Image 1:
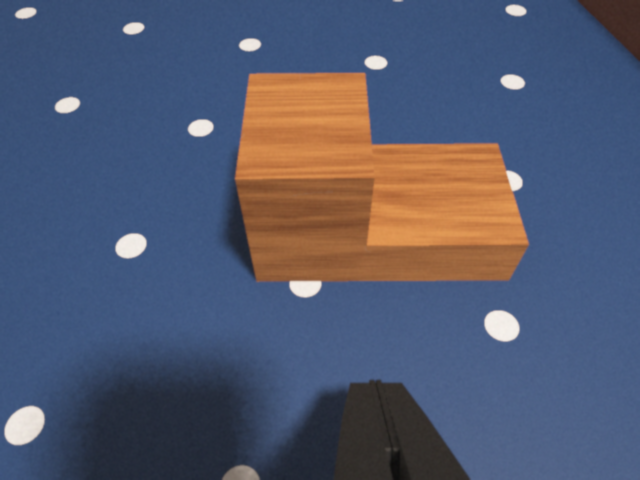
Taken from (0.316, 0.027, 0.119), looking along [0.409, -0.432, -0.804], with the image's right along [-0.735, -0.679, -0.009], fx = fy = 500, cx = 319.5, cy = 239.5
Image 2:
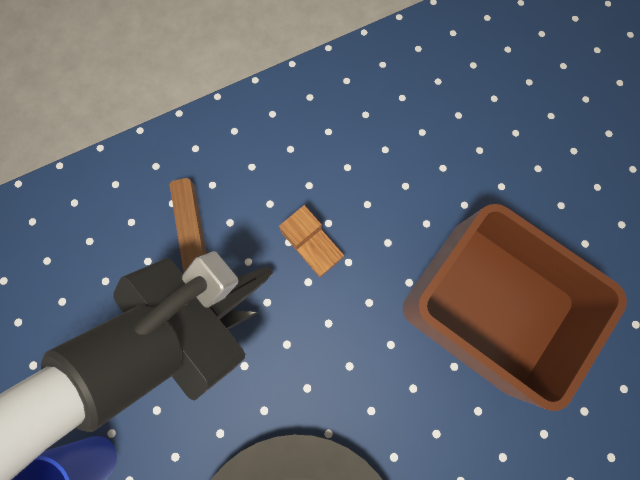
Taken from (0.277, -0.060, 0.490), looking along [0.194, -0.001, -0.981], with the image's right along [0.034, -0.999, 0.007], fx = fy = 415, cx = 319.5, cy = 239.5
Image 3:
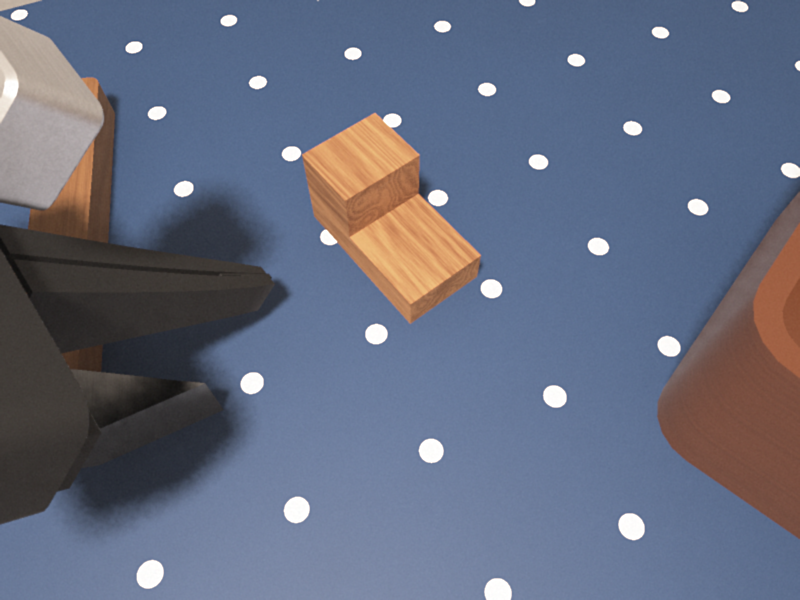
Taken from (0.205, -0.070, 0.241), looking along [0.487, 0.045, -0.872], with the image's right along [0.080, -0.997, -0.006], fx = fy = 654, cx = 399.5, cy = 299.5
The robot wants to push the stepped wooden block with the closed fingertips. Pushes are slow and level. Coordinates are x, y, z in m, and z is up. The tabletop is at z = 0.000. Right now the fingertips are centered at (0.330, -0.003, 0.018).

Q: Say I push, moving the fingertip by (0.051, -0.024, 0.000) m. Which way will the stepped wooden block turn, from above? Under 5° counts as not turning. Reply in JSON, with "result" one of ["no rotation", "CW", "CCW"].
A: {"result": "CW"}
